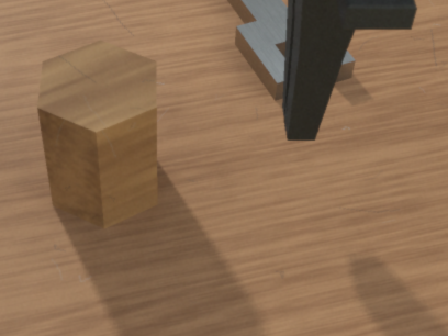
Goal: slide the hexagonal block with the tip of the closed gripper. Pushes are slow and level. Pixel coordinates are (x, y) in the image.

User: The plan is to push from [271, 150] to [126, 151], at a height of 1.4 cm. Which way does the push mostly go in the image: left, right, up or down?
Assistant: left

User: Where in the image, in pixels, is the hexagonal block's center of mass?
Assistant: [102, 136]

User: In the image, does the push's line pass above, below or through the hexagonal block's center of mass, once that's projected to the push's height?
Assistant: Through it

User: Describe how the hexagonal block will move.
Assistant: It slides along with almost no turn.
